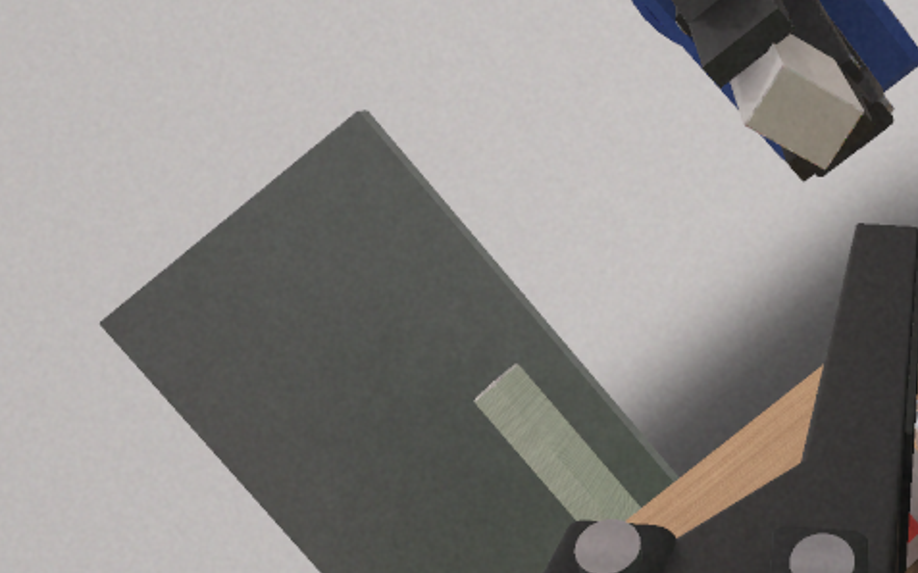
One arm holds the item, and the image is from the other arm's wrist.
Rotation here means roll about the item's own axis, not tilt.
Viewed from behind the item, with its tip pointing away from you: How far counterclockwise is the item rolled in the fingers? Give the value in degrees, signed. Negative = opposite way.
-19.3
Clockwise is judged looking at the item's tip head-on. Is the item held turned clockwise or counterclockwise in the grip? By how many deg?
Counterclockwise, 19.3 degrees
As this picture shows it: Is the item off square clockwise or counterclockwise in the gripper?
Counterclockwise
